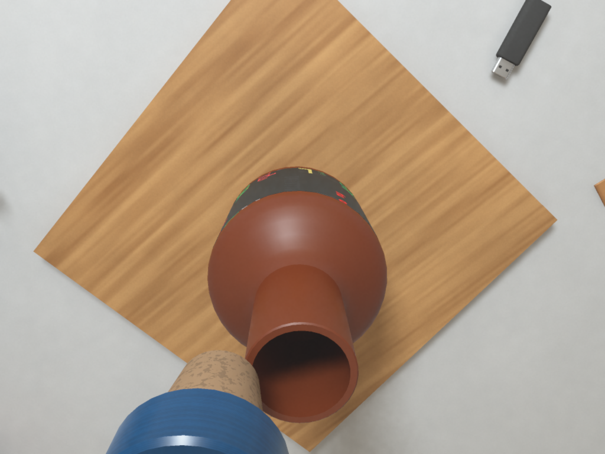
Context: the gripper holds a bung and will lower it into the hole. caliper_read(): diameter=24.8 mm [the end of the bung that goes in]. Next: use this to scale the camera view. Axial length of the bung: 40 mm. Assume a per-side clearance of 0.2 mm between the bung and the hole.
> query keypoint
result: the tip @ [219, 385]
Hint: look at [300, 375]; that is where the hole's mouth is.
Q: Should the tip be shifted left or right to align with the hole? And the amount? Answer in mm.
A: Right, 20 mm
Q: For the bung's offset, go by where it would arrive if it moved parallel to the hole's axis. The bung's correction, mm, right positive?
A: 20 mm
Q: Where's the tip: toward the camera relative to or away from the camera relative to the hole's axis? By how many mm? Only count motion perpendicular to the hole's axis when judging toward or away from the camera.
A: Away, 2 mm
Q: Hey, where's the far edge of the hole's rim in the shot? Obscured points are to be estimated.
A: [295, 417]
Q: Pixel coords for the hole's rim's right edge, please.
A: [349, 379]
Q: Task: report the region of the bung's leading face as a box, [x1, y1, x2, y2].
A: [179, 350, 259, 418]
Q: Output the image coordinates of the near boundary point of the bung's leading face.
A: [222, 350]
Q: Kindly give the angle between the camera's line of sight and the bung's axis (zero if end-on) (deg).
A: 35°
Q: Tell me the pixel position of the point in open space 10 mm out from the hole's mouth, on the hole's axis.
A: [301, 399]
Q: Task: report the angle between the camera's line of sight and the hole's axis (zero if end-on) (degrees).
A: 33°
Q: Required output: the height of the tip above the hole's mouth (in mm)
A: 4 mm
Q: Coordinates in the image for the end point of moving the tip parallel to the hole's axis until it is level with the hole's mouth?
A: [221, 377]
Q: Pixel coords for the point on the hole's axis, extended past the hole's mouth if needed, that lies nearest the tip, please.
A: [301, 383]
